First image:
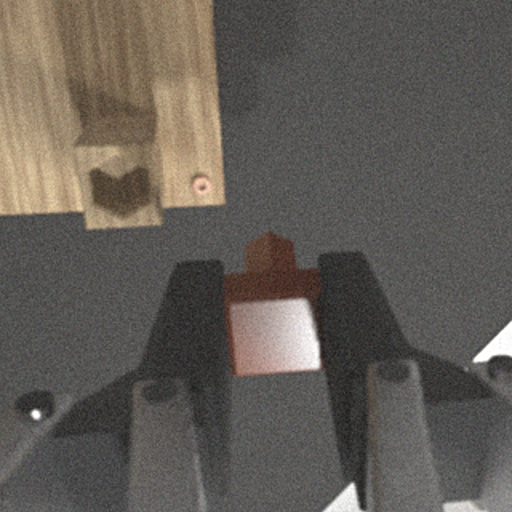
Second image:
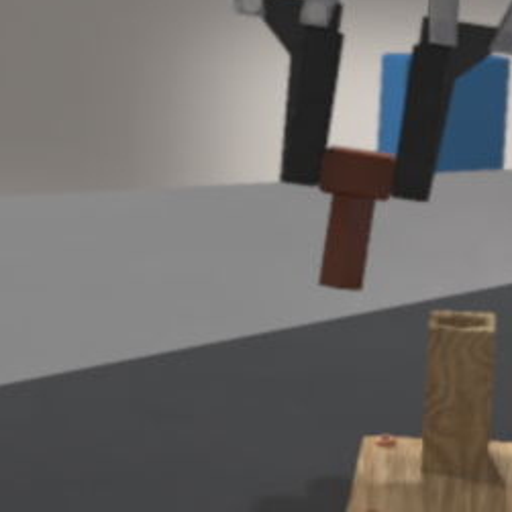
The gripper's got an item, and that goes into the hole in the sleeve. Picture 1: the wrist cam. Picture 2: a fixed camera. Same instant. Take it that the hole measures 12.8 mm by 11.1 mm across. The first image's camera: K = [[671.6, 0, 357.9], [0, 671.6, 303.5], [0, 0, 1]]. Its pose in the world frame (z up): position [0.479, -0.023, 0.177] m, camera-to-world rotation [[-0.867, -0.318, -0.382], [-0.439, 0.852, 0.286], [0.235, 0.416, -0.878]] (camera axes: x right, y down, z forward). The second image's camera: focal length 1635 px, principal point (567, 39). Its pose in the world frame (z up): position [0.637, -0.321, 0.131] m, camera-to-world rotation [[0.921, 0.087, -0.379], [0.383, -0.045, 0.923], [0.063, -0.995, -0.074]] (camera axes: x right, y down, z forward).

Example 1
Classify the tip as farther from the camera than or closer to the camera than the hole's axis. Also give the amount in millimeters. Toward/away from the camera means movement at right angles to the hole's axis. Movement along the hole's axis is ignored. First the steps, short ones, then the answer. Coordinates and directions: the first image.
The first image: tip at (270, 255), hole at (119, 187)
The second image: tip at (340, 286), hole at (462, 320)
Let g be the gap along the axis, d the offset away from the first image's camera, and s the offset to the right in the first image
s ≈ 29.8 mm
In the first image it looks 4.2 mm out along the axis: 0.27 g + 0.89 d - 0.36 s = 4.2
In the second image it looks 6.8 mm out along the axis: 0.97 g + 0.25 d = 6.8
Solving: g = 2.9 mm, d = 15.9 mm
Answer: Farther, 15.9 mm
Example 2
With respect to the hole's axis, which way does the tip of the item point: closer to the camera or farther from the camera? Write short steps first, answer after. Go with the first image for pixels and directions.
Tip at (270, 255)
30 mm back along its center line: (275, 329)
If it were straight, that would be at (290, 314)
The difference has a component of 13.8 px farther from the camera
At about 4.96 px/mm, that's 13.8 / 4.96 = 2.8 mm
Its rear end leans asin(2.8 / 30) = 5° that way, so its tip points closer to the camera
Answer: Closer
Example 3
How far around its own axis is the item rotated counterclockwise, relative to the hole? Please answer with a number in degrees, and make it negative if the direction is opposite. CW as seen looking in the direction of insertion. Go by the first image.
+2
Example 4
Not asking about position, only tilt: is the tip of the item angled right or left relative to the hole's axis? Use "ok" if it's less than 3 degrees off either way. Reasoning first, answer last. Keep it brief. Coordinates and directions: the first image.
Tip at (270, 255)
30 mm back along its center line: (275, 329)
If it were straight, that would be at (290, 314)
The difference has a component of 15.0 px left
At about 5.54 px/mm, that's 15.0 / 5.54 = 2.7 mm
Its rear end leans asin(2.7 / 30) = 5° that way, so its tip points right
Answer: Right
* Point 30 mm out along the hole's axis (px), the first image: (105, 235)
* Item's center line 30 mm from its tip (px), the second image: (359, 162)
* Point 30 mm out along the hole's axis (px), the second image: (470, 193)
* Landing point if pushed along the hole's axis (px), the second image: (339, 298)
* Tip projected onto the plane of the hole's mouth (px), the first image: (268, 251)
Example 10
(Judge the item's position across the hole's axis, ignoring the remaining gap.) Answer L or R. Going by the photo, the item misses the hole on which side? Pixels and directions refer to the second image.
L
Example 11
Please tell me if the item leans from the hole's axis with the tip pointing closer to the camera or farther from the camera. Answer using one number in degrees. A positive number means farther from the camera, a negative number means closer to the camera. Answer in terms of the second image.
-5
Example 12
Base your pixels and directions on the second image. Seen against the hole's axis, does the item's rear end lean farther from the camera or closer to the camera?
Farther
